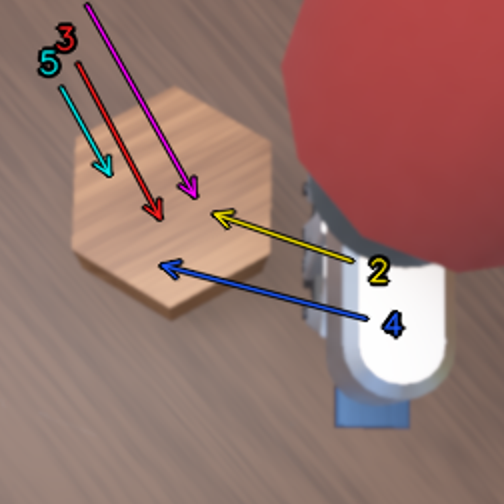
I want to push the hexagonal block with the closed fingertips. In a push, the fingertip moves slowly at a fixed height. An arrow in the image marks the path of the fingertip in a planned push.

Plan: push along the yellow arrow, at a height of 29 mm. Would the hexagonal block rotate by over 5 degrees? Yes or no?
No
